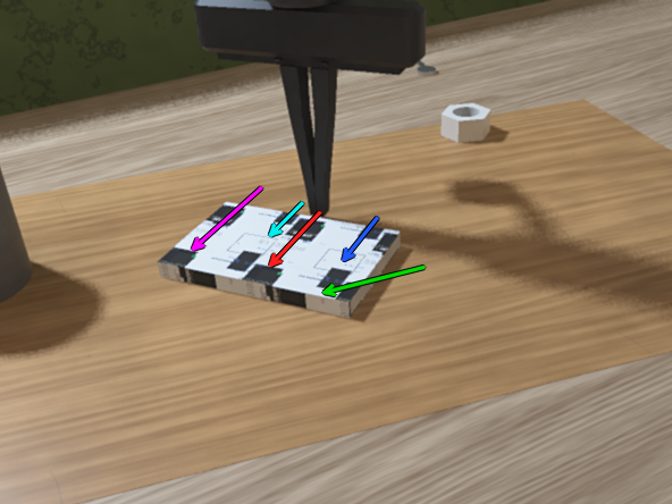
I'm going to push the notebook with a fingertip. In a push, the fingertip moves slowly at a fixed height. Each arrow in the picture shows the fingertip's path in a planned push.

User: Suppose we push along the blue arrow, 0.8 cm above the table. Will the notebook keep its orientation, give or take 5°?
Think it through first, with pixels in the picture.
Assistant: The push goes from (377, 218) to (344, 259).
In the picture, it goes mostly down.
The center of mass is at (281, 253).
The push's line passes right of the center of mass.
Pushing down, right of the center of mass, turns it clockwise.
Answer: No
